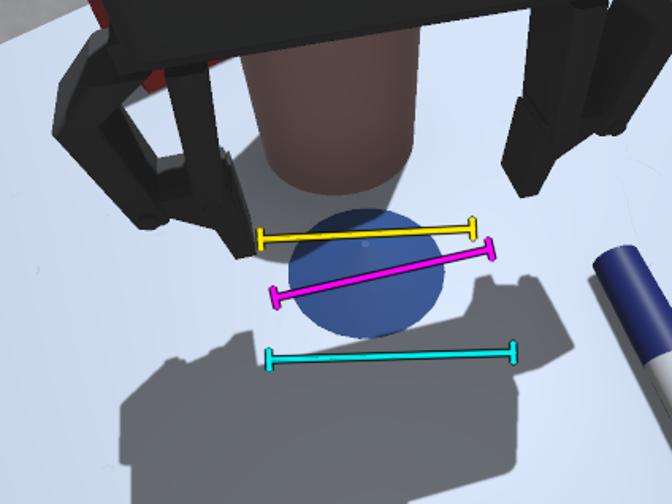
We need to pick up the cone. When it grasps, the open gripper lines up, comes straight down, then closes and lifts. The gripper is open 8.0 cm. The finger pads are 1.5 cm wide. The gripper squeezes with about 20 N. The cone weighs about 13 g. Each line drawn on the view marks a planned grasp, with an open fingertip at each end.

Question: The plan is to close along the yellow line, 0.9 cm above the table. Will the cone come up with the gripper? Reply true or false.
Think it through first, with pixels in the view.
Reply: Open fingertips: (260, 239) and (472, 228)
Way in: clear.
The fingers overlap it by 0.6 cm from their tips.
They meet a corner or a slope.
That's too steep for friction to hold.
Answer: false
